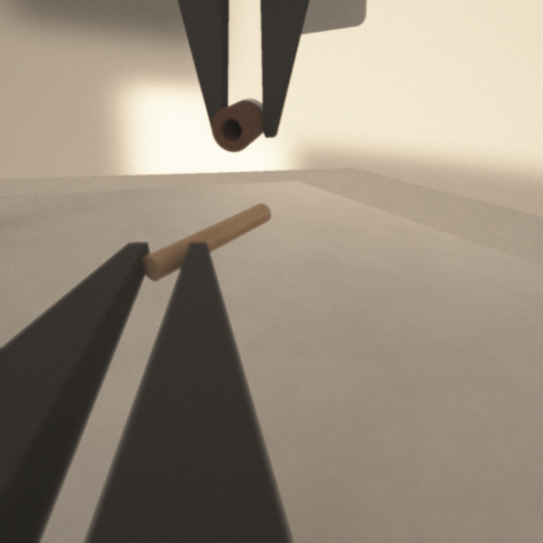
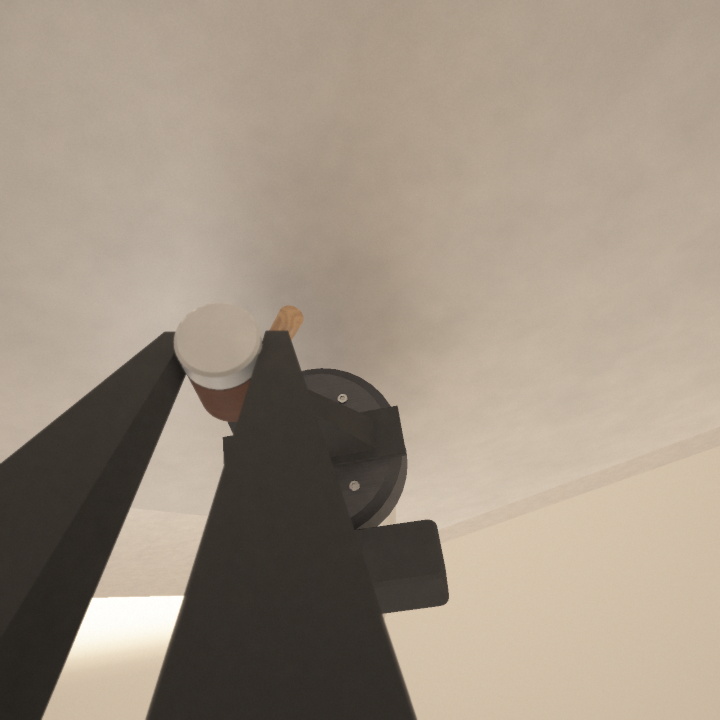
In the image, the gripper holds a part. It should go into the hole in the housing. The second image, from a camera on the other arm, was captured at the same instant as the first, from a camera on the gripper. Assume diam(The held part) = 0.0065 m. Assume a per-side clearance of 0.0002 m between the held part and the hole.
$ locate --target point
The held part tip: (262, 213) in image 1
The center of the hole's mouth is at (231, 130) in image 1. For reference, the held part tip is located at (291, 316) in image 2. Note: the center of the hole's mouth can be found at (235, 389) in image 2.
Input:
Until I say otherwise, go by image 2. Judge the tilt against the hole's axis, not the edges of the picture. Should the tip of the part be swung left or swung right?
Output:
It should be swung left.
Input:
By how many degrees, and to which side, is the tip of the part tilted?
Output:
20° to the right
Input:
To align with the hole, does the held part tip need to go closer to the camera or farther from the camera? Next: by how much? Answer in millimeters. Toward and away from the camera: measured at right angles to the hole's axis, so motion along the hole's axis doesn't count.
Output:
closer, 22.1 mm
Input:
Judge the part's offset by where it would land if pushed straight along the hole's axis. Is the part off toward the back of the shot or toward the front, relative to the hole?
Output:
Toward the back
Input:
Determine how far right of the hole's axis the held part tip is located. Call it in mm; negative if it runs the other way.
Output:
15.3
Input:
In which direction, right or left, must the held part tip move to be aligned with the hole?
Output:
left
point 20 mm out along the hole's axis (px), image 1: (210, 144)
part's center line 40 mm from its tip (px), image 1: (175, 256)
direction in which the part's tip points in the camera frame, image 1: [0.53, -0.39, 0.75]
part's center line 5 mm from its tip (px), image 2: (285, 326)
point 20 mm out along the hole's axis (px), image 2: (245, 420)
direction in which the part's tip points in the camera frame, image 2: [0.42, -0.48, -0.78]
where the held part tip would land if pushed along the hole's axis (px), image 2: (290, 292)
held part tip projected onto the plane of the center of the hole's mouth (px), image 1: (270, 201)
